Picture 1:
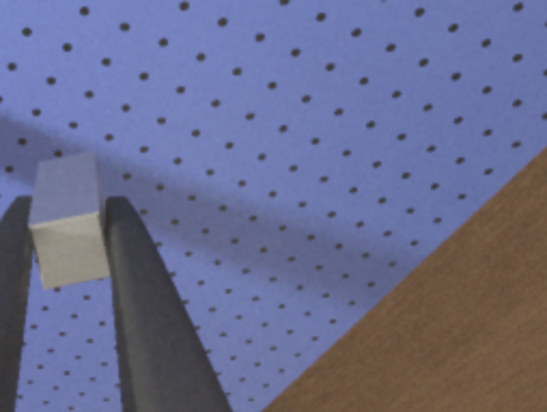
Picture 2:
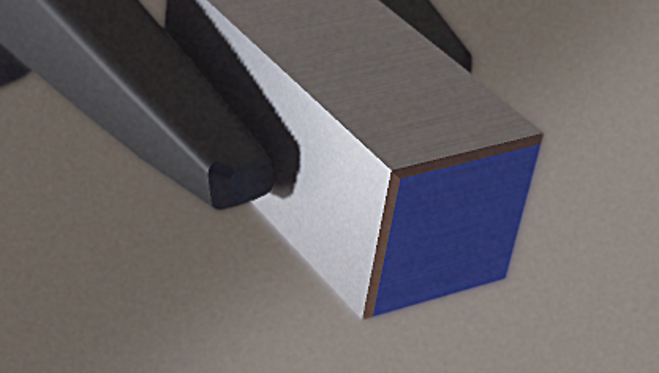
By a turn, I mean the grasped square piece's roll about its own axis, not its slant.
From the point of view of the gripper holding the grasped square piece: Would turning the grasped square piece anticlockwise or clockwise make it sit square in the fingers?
clockwise
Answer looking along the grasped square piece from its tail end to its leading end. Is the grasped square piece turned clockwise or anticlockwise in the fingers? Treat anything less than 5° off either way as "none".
anticlockwise
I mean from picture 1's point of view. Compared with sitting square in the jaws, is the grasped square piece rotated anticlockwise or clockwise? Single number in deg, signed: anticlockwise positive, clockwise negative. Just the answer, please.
13
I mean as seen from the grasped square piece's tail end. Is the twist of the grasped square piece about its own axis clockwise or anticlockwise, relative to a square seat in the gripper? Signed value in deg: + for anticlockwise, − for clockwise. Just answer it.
13
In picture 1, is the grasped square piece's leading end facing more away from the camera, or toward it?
away
